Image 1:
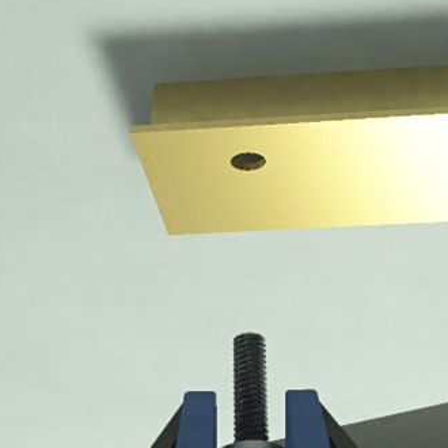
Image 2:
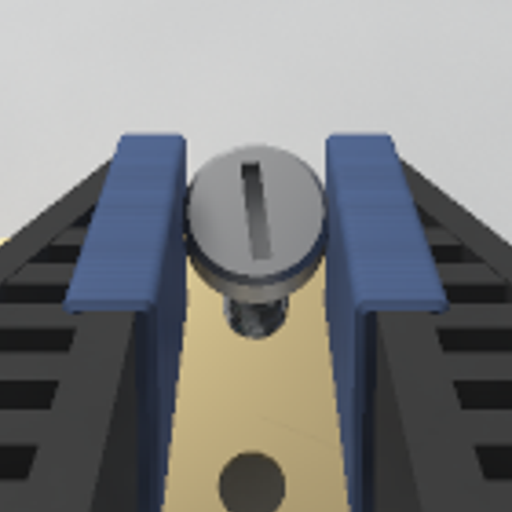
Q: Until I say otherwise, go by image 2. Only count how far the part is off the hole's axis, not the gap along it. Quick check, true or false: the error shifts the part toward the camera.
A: False
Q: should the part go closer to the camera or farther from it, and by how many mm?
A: closer to the camera, 4.2 mm
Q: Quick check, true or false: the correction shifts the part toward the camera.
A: True
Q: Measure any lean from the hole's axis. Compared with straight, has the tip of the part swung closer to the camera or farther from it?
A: farther
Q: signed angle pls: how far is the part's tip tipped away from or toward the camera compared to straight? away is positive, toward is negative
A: +8°
